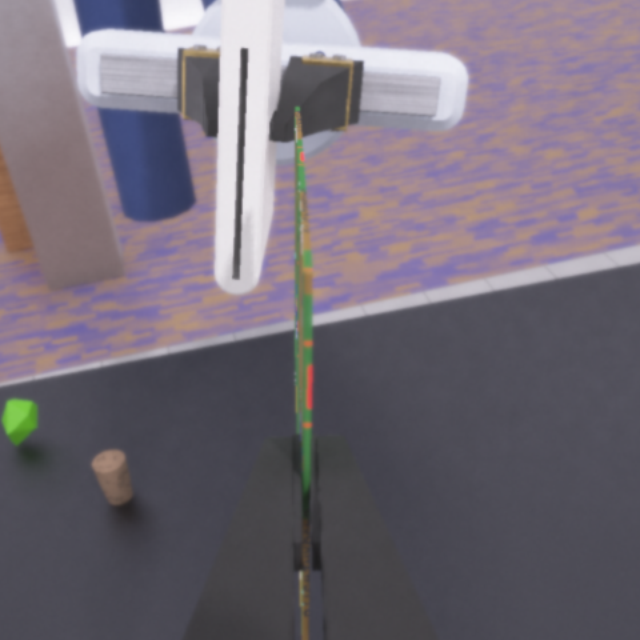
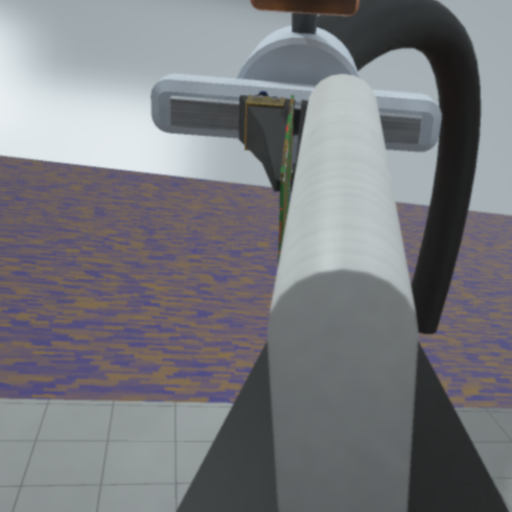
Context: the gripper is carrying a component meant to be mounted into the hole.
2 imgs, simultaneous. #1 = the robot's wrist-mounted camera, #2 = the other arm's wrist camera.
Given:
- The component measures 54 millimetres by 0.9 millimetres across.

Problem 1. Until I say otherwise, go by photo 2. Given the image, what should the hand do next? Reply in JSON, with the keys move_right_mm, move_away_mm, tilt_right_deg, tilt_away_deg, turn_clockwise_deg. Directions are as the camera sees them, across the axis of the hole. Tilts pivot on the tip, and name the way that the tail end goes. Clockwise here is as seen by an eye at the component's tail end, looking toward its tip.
{"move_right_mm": 14.0, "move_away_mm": -9.1, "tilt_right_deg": 2, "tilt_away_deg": -4, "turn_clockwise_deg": 4}
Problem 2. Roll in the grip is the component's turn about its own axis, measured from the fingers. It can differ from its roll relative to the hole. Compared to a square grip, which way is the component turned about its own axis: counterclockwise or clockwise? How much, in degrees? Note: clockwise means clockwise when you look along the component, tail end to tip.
Clockwise, 1.4°
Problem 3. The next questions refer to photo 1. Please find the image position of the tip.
(297, 236)
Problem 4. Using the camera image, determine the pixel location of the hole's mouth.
(240, 170)
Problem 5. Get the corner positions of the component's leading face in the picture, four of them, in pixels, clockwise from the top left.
(294, 113), (299, 113), (298, 343), (294, 343)
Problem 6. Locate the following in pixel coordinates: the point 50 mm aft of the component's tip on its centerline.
(301, 343)
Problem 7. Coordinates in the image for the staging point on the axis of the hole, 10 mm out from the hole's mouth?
(235, 179)
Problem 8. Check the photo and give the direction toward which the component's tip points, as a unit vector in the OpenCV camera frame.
[-0.01, -0.46, 0.89]
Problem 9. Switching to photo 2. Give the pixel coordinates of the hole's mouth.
(343, 318)
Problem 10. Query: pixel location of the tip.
(279, 284)
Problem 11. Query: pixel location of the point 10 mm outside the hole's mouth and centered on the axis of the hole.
(343, 291)
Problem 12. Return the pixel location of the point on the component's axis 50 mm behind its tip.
(286, 207)
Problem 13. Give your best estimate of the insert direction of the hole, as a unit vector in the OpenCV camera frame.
[0.00, 0.44, -0.90]
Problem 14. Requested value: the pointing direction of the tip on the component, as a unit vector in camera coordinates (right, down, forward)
[0.05, 0.39, -0.92]
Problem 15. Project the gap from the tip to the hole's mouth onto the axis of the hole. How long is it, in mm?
25 mm
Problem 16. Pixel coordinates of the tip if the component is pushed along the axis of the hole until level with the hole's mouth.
(267, 351)
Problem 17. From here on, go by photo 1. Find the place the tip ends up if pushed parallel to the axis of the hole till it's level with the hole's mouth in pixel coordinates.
(300, 206)
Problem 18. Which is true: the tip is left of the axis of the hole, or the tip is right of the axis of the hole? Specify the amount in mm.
Right, 14 mm
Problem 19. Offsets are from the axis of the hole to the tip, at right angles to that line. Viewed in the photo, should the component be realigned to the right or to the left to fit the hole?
Left
